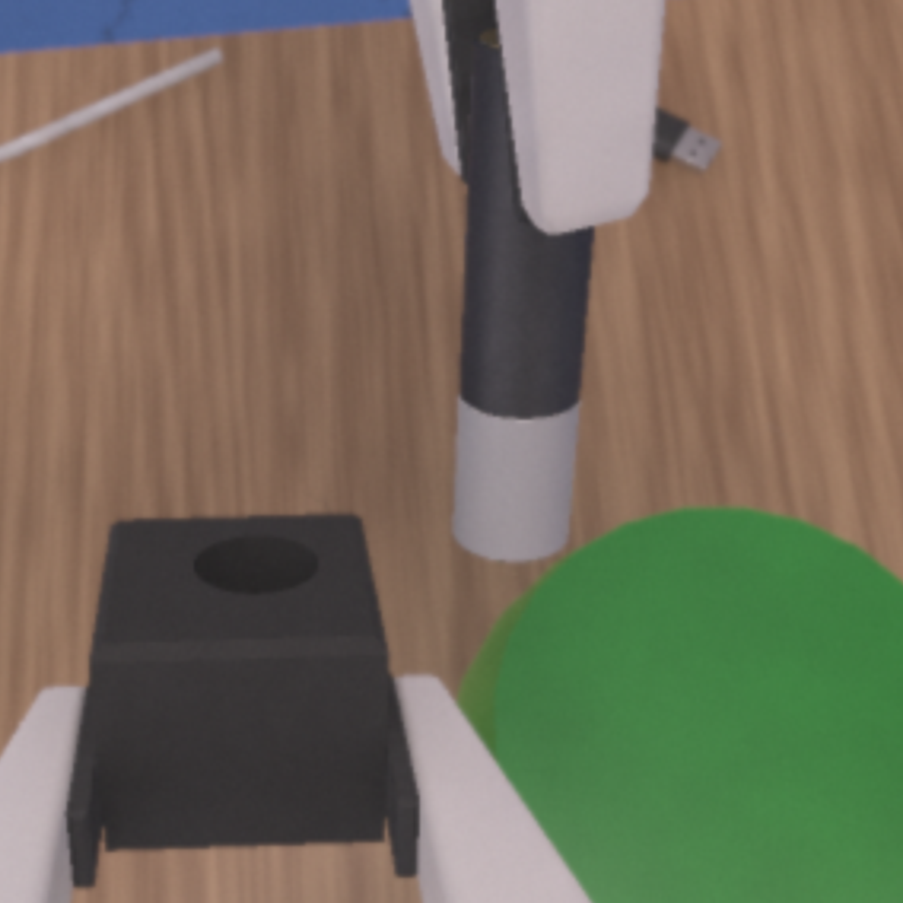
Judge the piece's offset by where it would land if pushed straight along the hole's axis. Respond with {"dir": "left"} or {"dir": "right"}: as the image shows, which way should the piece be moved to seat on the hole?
{"dir": "left"}
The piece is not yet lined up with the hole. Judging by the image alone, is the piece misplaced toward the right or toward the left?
Toward the right
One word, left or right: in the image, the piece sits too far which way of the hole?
right
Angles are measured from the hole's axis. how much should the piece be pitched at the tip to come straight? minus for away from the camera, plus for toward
+3°
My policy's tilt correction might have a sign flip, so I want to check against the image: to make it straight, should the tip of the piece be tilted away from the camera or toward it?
The tip should be tilted toward the camera.
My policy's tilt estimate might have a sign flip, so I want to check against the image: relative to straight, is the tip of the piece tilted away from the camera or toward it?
The tip is tilted away from the camera.
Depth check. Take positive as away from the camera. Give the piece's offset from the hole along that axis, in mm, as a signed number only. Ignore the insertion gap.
-3
